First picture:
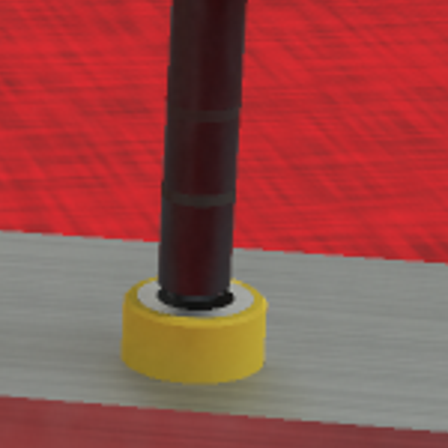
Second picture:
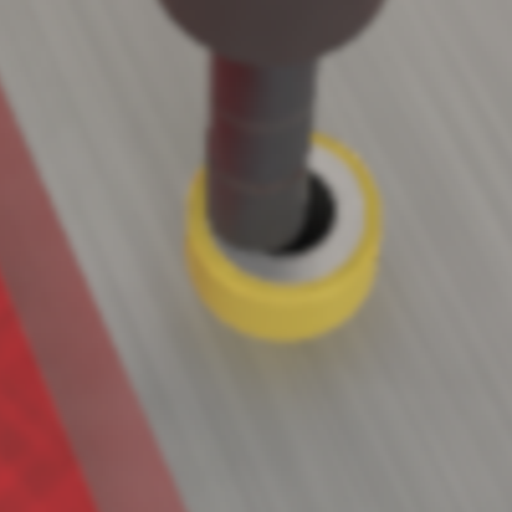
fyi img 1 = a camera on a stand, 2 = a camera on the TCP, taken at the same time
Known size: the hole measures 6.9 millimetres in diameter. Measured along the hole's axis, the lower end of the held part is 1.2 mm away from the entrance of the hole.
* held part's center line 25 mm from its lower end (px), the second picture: (267,6)
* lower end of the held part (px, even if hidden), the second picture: (253,213)
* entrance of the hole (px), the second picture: (284,209)
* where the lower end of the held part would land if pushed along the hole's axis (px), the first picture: (192,305)
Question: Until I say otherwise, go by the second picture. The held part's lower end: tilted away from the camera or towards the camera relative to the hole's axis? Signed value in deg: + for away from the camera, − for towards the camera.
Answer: 0
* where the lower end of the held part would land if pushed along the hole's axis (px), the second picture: (253,221)
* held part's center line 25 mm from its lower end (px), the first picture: (208,13)
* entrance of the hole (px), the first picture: (195,297)
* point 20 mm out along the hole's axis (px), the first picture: (206,76)
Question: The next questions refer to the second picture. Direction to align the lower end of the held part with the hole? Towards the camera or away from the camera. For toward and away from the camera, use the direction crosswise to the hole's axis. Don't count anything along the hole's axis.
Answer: away
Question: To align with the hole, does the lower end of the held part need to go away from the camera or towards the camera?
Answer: away
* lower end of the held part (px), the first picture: (193,293)
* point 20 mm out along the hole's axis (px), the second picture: (297,49)
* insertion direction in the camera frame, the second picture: [0.00, 0.62, 0.79]
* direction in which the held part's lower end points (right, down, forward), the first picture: [-0.01, 0.91, 0.41]
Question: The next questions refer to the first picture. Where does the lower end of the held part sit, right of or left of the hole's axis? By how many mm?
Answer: 0 mm
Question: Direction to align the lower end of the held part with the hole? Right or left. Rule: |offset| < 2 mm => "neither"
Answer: neither
